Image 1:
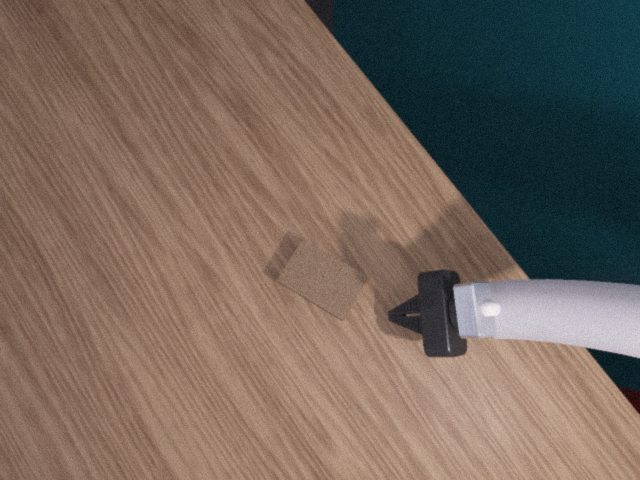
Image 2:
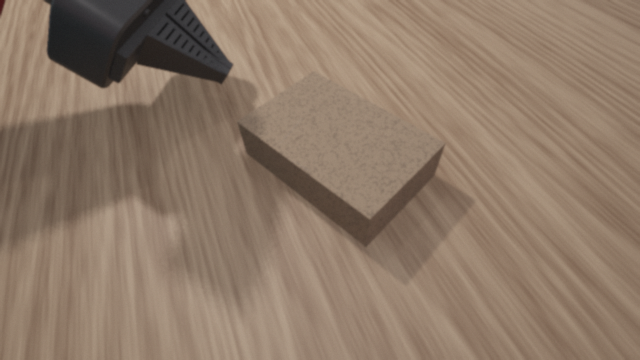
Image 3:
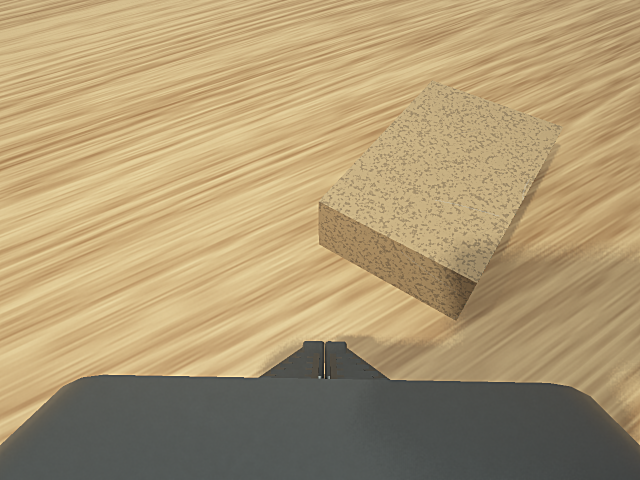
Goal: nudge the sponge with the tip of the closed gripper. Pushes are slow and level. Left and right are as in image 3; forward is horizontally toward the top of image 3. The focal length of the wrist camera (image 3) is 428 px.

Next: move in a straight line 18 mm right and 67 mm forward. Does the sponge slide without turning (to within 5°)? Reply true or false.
false

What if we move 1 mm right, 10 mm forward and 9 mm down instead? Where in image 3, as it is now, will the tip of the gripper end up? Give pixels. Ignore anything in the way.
(326, 339)

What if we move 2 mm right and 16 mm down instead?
(330, 376)

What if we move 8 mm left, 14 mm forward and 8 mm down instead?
(300, 327)

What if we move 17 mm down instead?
(324, 377)
